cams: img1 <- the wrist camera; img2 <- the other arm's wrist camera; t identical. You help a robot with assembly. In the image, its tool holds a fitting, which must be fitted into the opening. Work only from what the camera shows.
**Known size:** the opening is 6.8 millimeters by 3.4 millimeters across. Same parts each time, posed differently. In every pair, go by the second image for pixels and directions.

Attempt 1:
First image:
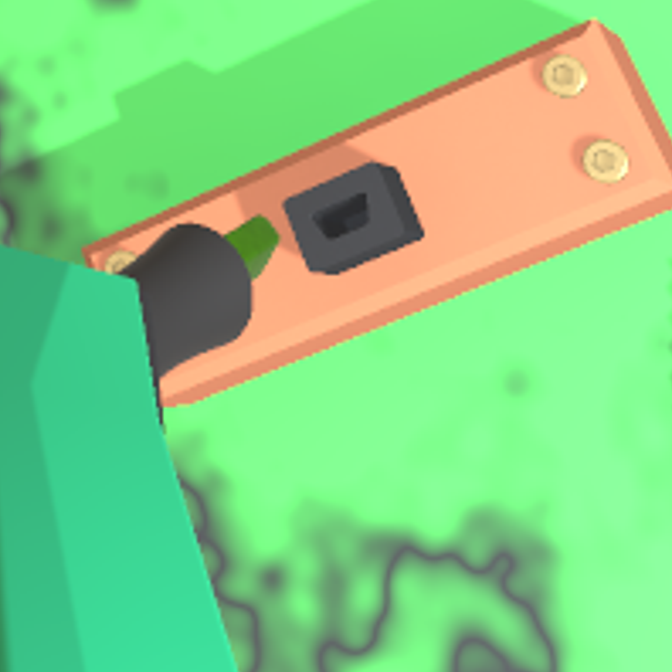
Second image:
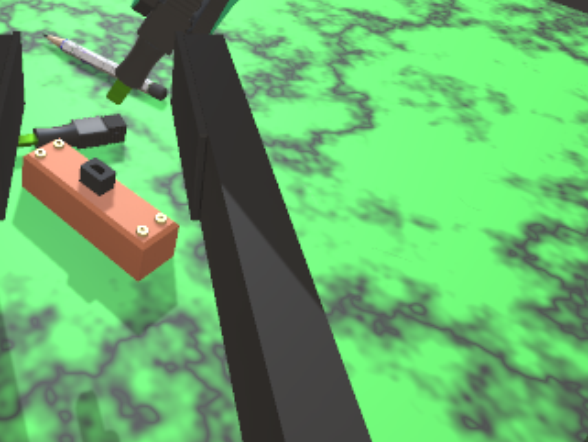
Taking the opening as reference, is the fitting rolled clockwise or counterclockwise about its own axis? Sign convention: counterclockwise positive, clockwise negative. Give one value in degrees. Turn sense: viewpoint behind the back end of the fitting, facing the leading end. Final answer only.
29
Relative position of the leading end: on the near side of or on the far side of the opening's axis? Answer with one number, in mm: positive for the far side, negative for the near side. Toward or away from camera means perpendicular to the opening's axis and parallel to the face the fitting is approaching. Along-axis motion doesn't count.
3.6
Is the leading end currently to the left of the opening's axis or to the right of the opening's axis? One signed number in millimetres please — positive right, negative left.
2.9
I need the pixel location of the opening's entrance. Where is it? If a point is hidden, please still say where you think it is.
(98, 168)
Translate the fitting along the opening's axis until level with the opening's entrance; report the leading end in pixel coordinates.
(106, 163)

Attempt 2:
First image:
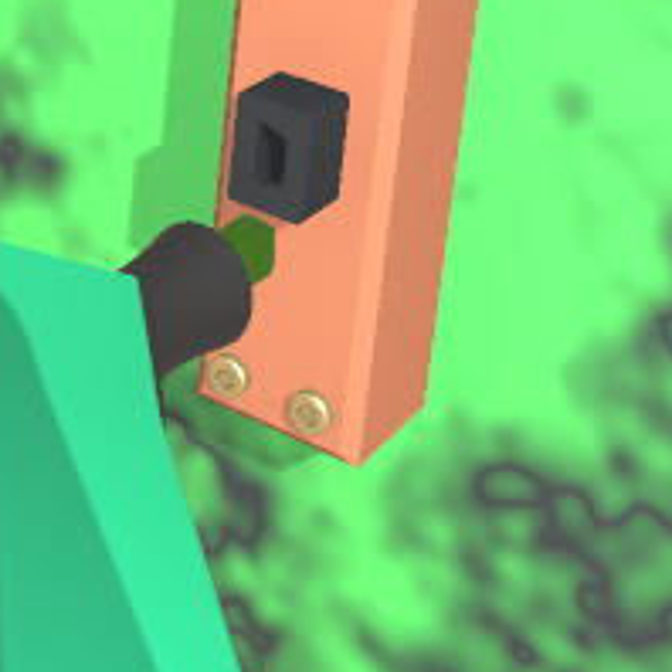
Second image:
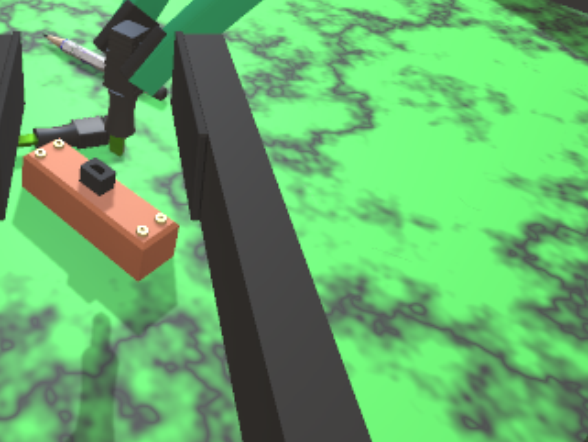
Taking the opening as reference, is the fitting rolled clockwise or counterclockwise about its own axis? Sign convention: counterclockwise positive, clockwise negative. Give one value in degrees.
7
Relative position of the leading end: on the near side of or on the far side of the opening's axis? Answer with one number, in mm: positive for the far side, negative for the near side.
0.5
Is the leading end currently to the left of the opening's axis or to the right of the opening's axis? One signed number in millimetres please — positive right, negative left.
6.7
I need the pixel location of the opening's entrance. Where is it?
(98, 168)
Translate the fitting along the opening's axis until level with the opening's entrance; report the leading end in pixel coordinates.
(115, 169)

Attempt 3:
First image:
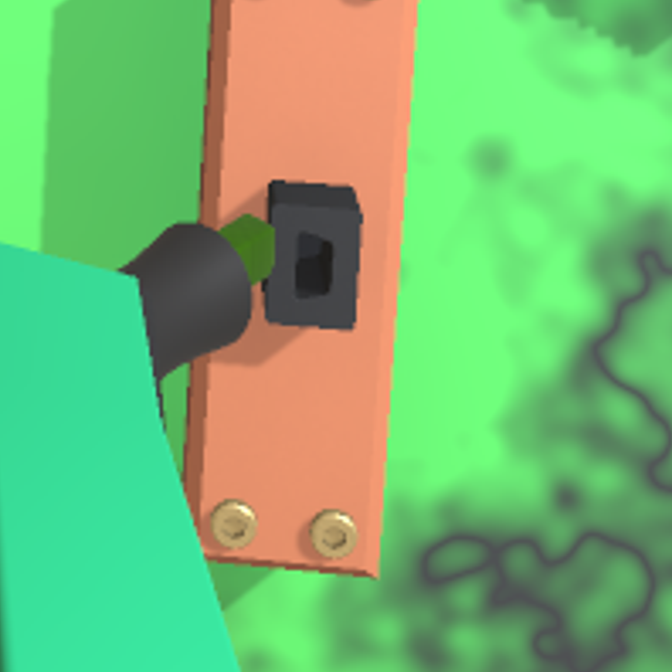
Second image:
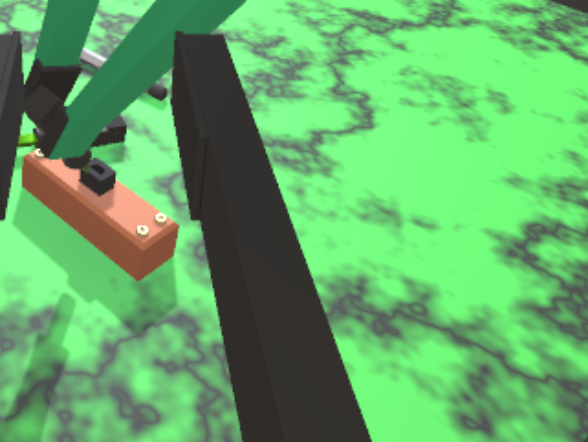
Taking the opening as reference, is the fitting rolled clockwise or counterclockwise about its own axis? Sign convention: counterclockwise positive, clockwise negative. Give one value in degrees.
0
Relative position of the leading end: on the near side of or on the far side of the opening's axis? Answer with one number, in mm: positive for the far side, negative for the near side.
-1.9
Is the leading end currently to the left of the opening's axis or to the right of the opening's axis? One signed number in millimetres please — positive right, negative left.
-5.3
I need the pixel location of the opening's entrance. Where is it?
(98, 168)
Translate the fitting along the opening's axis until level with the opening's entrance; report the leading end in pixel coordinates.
(84, 170)

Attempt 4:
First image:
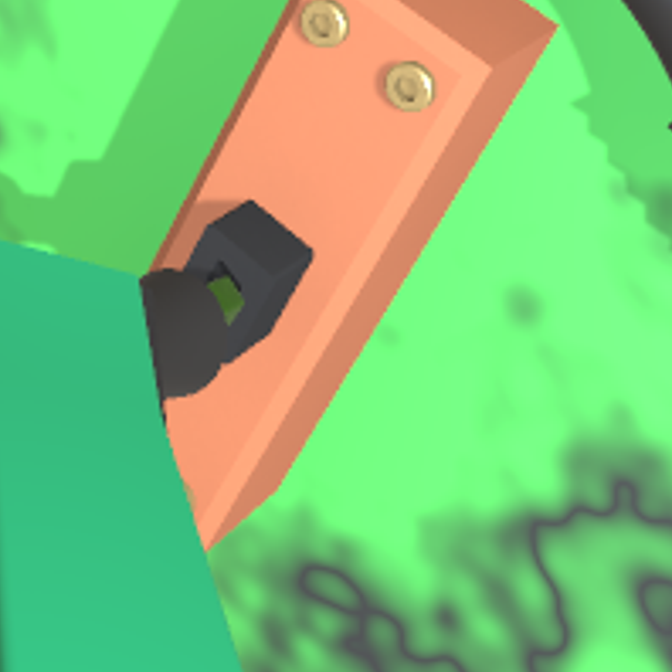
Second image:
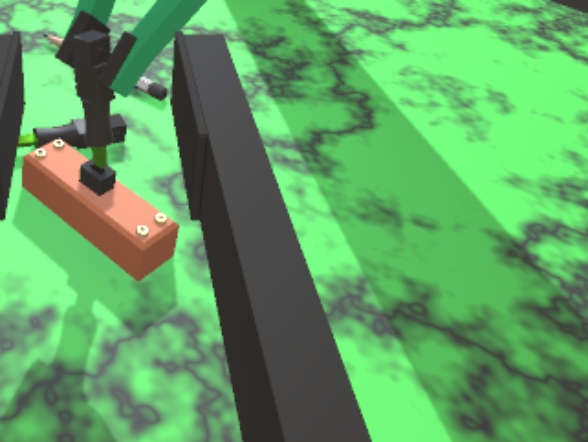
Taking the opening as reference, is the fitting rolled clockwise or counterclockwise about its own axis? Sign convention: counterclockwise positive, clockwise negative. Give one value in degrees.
-3
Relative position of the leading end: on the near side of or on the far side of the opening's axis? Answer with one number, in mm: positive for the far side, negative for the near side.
1.1
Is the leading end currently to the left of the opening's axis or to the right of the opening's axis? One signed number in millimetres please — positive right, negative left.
1.0
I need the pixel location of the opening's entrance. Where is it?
(98, 168)
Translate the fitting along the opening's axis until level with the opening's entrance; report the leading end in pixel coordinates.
(101, 167)
